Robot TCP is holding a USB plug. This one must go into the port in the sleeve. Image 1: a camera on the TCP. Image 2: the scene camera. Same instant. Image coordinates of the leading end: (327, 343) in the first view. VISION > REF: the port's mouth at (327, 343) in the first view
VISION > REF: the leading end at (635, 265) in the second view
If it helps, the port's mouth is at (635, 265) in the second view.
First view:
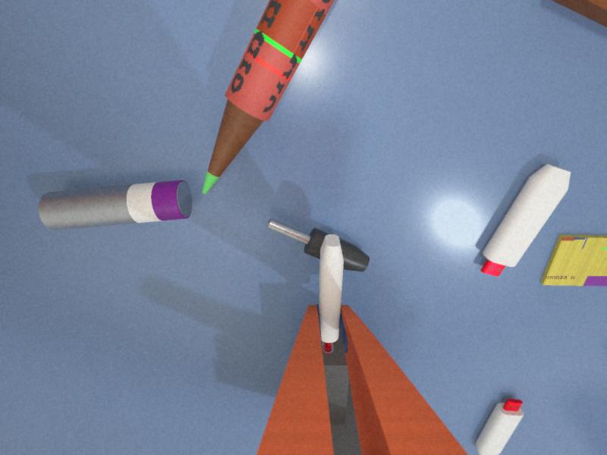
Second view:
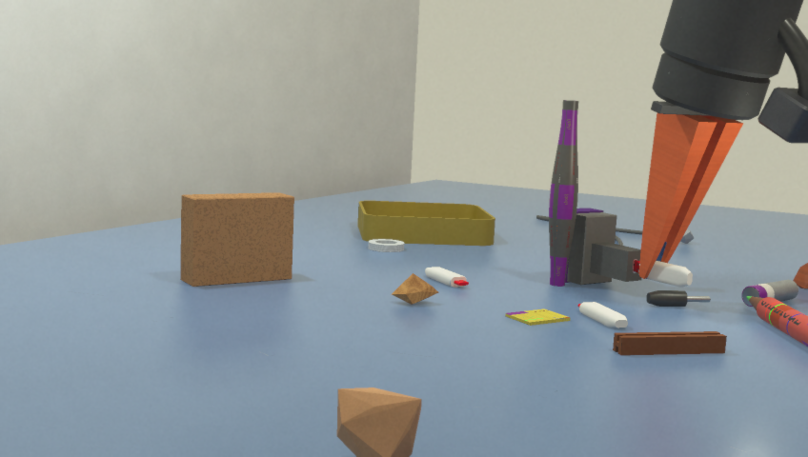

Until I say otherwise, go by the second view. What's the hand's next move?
It's lined up and straight, so slide it straight in.
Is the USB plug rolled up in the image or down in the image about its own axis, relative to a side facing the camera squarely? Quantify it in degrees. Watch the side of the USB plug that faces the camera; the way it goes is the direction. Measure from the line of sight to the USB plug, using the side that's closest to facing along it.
Unclear from this view: somewhere between 8° down and 37° down. A closer look or another angle would help.
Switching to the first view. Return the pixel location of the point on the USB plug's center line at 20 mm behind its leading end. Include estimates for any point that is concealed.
(329, 304)
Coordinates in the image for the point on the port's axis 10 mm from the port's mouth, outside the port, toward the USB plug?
(328, 324)
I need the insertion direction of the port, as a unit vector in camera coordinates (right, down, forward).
[0.00, 0.90, 0.45]
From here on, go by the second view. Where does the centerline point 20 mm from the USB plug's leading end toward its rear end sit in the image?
(657, 271)
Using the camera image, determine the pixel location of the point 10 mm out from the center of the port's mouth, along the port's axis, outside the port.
(645, 268)
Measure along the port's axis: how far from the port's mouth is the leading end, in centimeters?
0.02 cm
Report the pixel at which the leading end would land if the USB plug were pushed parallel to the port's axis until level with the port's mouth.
(635, 265)
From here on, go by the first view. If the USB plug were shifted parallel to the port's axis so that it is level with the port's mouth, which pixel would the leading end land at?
(327, 343)
